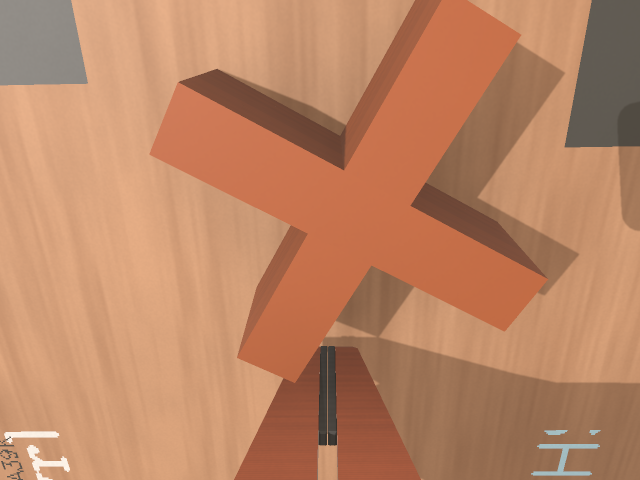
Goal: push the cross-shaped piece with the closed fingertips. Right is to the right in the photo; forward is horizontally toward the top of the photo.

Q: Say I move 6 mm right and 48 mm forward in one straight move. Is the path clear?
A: No.

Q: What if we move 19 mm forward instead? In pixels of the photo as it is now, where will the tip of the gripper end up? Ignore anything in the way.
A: (328, 291)
